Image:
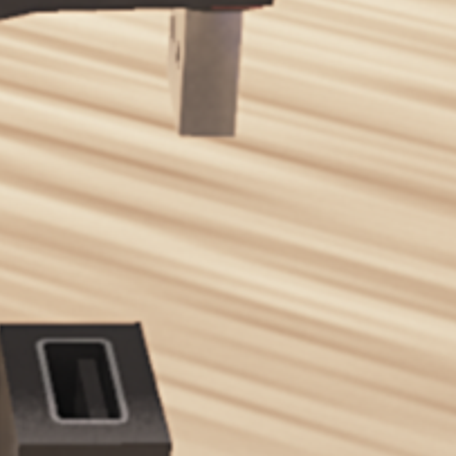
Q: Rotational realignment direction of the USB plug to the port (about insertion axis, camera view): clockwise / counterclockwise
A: counterclockwise
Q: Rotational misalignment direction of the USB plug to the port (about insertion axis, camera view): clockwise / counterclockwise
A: clockwise
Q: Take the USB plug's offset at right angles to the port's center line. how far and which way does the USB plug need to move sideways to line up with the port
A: 8.1 mm left
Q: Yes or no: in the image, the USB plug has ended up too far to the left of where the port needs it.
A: No
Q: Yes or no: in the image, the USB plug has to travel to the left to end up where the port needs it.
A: Yes
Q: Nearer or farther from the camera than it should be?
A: farther
